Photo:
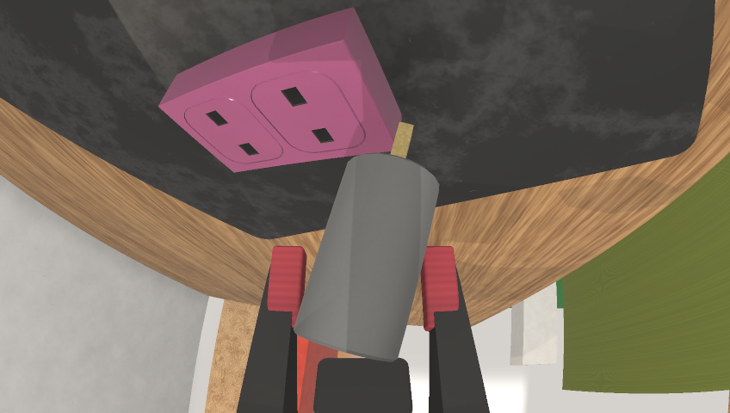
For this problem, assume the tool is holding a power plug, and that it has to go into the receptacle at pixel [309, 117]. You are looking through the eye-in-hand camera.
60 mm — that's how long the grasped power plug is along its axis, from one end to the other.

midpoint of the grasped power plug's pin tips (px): (402,148)
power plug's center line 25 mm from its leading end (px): (382,222)
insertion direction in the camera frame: [0.12, -0.89, 0.43]
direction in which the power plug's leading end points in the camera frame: [0.27, -0.90, 0.33]
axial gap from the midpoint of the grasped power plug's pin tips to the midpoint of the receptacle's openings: 14.0 mm
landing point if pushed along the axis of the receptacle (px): (405,114)

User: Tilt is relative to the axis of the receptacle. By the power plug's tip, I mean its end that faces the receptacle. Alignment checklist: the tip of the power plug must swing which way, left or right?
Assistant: left

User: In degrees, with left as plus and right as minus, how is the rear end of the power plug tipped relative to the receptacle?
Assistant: +8.2°

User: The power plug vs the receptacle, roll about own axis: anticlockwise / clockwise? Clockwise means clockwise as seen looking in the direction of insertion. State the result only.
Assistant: clockwise

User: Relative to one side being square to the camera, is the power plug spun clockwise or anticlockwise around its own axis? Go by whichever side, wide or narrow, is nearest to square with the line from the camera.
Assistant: anticlockwise

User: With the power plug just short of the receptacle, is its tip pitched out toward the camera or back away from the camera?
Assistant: Out toward the camera

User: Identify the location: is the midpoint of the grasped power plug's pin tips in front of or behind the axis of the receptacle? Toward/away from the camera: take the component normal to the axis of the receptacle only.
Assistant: in front

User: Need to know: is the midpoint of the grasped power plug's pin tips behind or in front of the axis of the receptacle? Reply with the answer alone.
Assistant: in front
